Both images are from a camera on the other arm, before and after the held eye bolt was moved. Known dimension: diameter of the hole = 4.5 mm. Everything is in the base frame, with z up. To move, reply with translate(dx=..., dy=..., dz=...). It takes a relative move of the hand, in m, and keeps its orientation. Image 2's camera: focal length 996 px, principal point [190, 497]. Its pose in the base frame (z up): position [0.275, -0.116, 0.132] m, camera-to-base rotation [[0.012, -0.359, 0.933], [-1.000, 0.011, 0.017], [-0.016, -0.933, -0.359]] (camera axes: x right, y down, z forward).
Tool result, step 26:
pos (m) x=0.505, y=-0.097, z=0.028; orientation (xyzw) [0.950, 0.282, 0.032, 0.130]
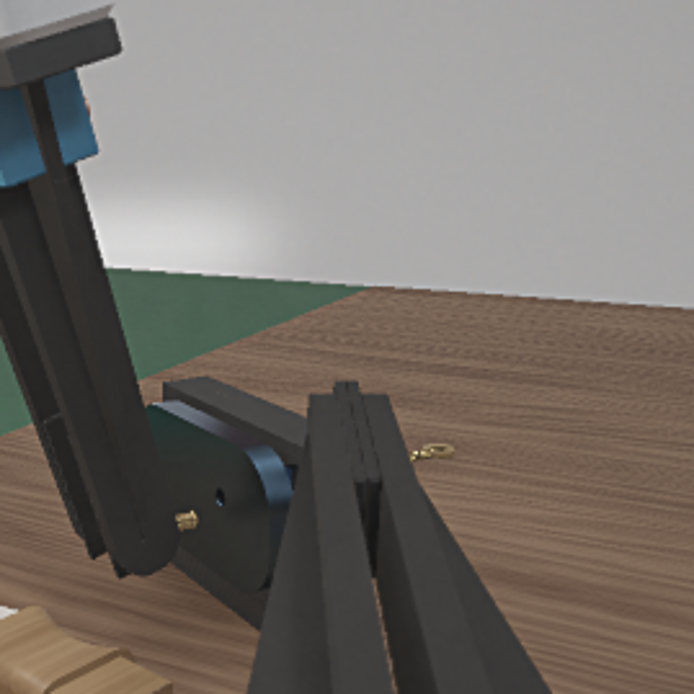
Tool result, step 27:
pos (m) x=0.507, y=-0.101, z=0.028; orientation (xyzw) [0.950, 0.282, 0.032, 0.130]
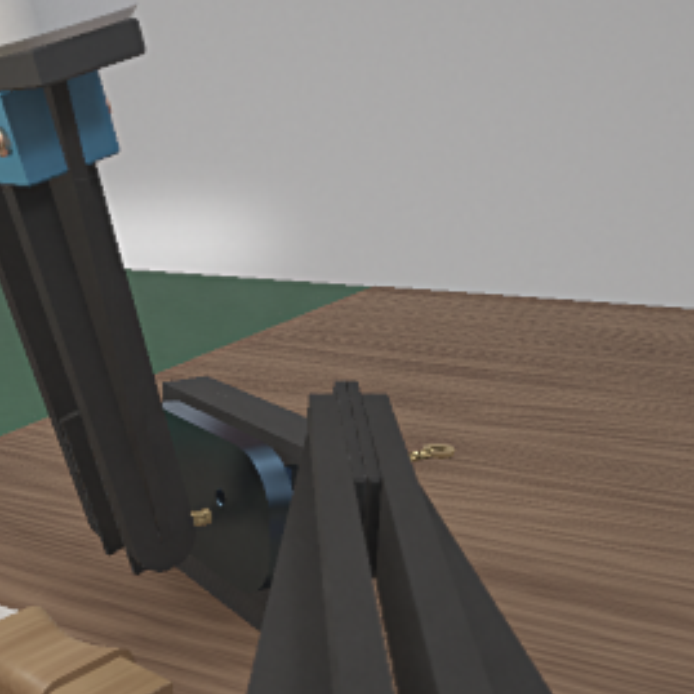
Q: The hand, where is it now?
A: x=0.507, y=-0.101, z=0.028
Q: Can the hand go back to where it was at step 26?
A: translate(dx=-0.002, dy=0.004, dz=0.000)
